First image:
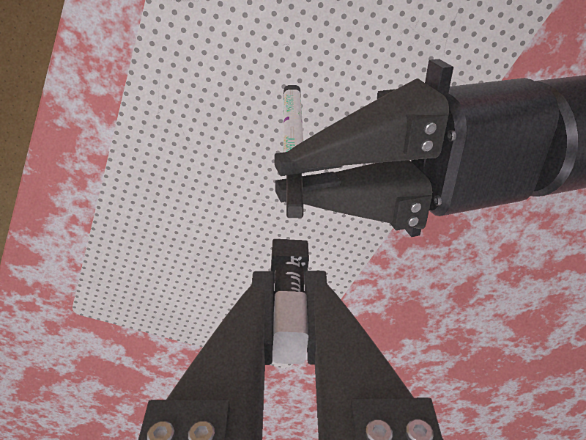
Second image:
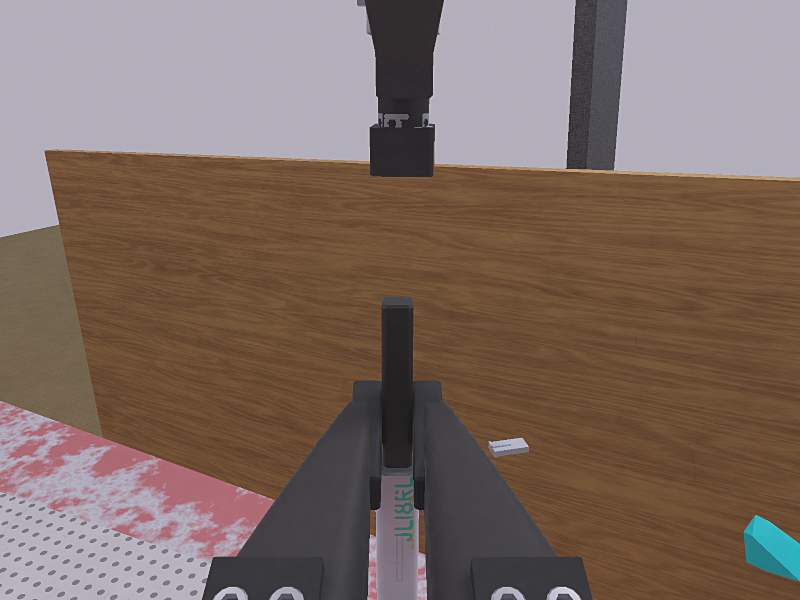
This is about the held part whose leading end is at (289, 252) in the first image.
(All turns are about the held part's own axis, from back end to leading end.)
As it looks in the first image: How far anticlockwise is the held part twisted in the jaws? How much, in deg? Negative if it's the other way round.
-4.2
